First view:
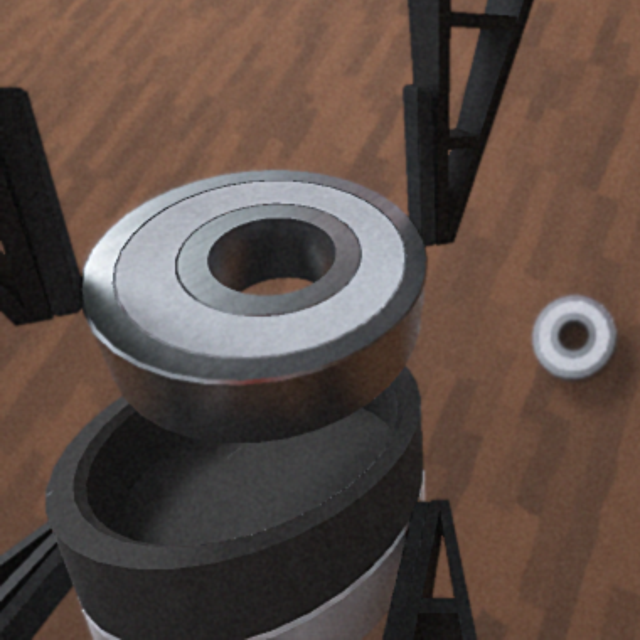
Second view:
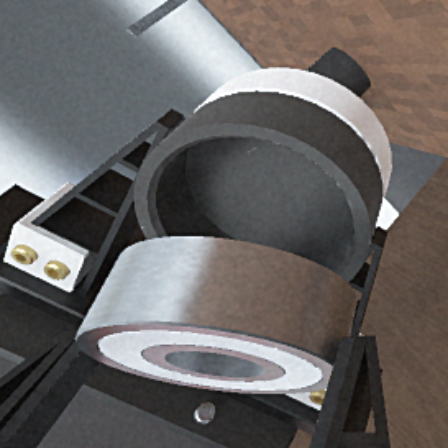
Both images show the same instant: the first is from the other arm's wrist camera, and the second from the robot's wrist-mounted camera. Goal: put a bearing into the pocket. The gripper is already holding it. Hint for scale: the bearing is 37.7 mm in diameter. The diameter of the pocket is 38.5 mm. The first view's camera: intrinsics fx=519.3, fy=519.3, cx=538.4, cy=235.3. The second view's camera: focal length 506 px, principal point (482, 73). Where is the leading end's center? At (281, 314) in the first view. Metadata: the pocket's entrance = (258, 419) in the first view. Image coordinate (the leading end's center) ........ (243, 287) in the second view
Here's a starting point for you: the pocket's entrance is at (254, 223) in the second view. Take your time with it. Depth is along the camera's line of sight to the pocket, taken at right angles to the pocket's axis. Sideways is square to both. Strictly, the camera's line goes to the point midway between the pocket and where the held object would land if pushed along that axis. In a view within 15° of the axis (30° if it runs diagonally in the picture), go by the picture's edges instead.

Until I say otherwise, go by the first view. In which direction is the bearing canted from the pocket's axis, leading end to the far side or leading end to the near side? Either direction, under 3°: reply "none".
far side

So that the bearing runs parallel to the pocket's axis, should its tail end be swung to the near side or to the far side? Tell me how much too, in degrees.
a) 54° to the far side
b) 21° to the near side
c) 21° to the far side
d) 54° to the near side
c

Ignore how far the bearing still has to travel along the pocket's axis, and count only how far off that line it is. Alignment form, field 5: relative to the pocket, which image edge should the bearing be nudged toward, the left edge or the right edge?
Left edge

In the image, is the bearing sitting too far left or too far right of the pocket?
Right
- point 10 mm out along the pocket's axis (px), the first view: (248, 359)
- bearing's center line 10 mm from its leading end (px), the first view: (275, 262)
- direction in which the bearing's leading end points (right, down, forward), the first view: [-0.23, 0.76, 0.61]
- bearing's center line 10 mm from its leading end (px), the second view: (219, 354)
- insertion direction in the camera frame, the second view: [0.02, -0.43, 0.90]
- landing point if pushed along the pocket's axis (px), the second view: (278, 223)
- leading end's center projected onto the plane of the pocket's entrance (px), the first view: (294, 406)

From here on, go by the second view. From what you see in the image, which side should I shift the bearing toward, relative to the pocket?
The left

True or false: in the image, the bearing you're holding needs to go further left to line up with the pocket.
True
